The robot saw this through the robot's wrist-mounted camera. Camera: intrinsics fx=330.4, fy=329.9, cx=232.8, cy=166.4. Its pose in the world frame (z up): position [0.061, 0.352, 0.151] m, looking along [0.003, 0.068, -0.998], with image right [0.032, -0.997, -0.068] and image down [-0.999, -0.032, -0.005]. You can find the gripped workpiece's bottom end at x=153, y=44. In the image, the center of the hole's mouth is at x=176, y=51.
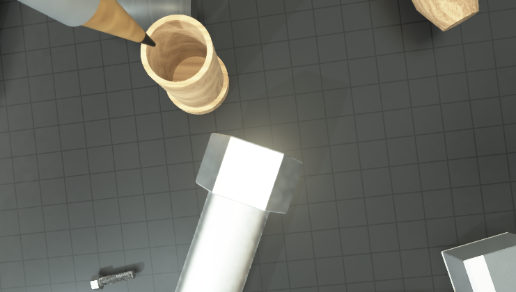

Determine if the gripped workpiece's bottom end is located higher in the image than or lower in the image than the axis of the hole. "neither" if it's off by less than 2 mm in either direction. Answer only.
neither

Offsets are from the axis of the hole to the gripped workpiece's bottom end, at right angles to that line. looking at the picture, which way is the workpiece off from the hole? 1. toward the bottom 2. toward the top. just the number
2

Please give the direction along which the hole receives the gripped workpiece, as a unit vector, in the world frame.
[0.00, 0.00, -1.00]

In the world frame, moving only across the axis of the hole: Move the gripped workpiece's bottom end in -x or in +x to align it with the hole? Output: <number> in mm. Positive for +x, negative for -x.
-1.3

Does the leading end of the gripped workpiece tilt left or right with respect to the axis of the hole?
Right
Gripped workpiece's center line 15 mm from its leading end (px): x=124, y=26
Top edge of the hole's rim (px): x=176, y=20
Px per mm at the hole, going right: 3.0
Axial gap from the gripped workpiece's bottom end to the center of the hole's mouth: 1.9 mm
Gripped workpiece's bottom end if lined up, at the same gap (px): x=174, y=48
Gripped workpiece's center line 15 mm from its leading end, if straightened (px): x=137, y=24
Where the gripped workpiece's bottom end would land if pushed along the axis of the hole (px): x=155, y=46
